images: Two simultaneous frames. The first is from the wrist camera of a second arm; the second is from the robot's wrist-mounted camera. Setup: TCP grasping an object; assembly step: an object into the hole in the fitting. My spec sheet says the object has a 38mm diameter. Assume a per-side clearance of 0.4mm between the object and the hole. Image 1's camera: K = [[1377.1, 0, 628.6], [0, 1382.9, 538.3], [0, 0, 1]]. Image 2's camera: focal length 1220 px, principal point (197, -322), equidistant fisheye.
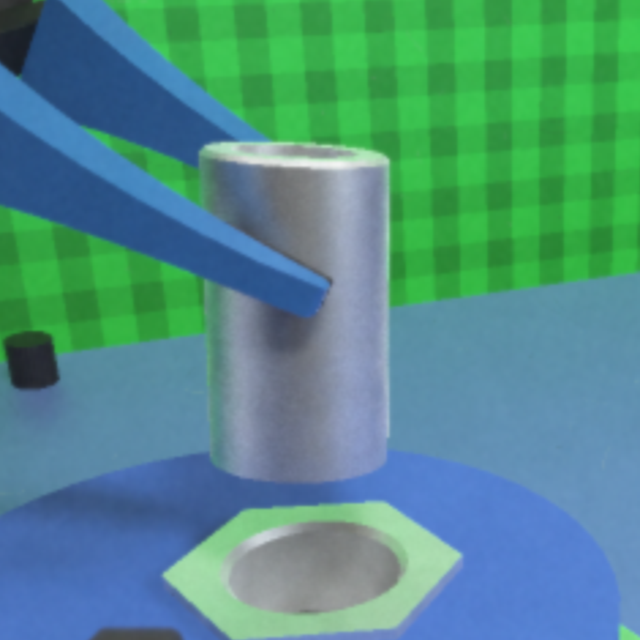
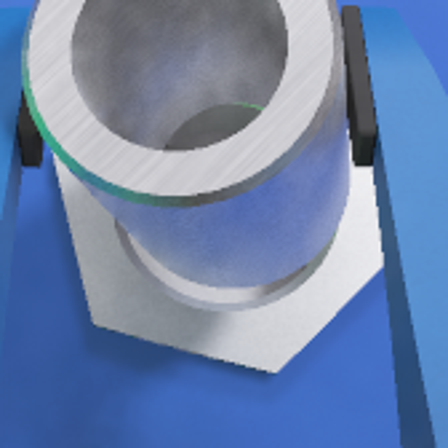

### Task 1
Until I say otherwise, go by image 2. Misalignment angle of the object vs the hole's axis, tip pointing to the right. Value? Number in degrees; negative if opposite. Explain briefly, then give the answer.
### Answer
Tip at (234, 176)
50 mm back along its center line: (194, 84)
If it were straight, that would be at (256, 92)
The difference has a component of 61.7 px to the left
At about 7.95 px/mm, that's 61.7 / 7.95 = 7.8 mm
Its top leans asin(7.8 / 50) = 9° that way, so its tip points to the right
Answer: 9

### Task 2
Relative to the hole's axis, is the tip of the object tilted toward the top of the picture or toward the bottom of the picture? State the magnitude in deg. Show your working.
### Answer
Tip at (234, 176)
50 mm back along its center line: (194, 84)
If it were straight, that would be at (256, 92)
The difference has a component of 9.4 px toward the top of the picture
At about 7.55 px/mm, that's 9.4 / 7.55 = 1.2 mm
Its top leans asin(1.2 / 50) = 1° that way, so its tip points toward the bottom of the picture
Answer: down, 1°
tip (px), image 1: (299, 455)
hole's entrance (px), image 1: (315, 564)
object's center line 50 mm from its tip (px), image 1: (296, 225)
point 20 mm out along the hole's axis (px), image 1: (308, 487)
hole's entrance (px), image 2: (227, 199)
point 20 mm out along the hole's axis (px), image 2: (233, 177)
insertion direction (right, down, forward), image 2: [-0.03, 0.58, 0.81]
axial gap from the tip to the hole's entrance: 27.5 mm
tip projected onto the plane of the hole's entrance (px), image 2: (225, 206)
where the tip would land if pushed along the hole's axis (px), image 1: (309, 563)
